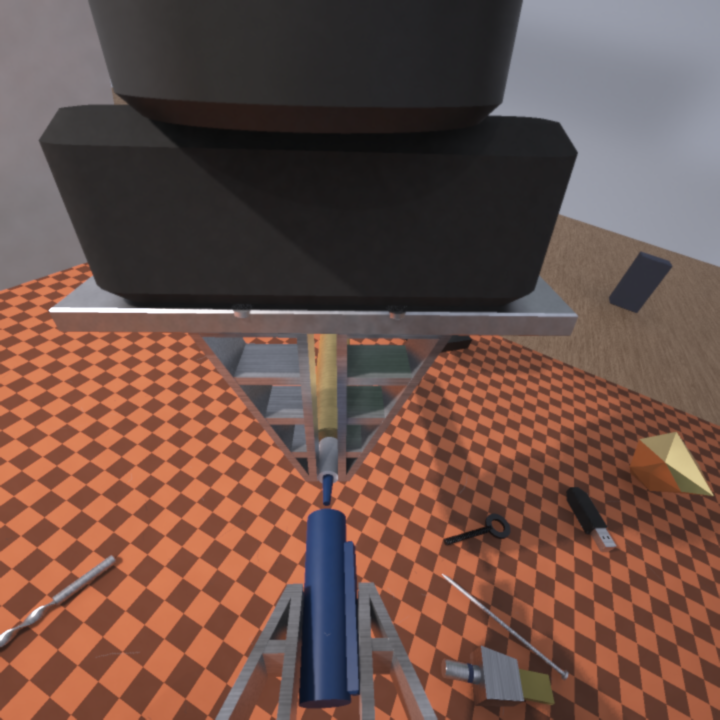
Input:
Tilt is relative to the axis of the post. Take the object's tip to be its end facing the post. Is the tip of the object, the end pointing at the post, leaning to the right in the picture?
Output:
No
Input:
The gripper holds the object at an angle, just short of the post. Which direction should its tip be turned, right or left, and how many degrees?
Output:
Right, 2 degrees
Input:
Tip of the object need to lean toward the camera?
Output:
No
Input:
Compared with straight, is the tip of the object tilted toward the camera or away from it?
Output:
The tip is tilted 8° toward the camera.
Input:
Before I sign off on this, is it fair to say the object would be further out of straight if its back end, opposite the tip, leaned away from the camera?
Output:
Yes
